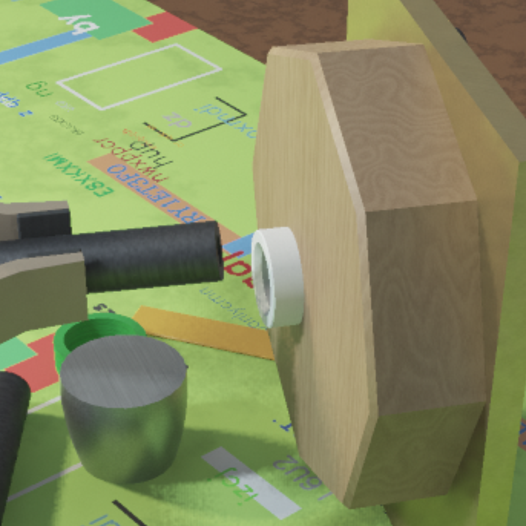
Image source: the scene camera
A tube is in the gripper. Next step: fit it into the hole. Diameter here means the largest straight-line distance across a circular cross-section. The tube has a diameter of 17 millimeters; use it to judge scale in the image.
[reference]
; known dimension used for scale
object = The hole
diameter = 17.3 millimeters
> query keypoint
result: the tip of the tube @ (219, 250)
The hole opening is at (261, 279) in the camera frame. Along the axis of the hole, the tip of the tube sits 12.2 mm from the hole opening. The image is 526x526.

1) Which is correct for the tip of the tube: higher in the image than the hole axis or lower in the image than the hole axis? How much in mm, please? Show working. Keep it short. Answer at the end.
Tip at (219, 250), hole at (261, 279)
Gap along the axis ≈ 12.2 mm
Pushed straight in, it lands at (262, 246)
Its miss has a component of 33.0 px toward the top of the picture
Scale that way ≈ 3.57 px/mm
Offset = 33.0 / 3.57 = 9.2 mm
Final answer: 9.2 mm higher
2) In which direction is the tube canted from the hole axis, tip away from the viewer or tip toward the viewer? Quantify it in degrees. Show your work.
If it were straight, the tube would be seen about 80° from end-on
It's seen about 96° from end-on
Its tail end leans 96 - 80 = 16° away from the viewer, so its tip points toward the viewer
Final answer: 16° toward
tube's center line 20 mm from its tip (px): (148, 257)
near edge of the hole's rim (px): (268, 278)
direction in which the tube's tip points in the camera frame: [1.00, -0.09, -0.04]
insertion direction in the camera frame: [0.96, -0.14, 0.24]
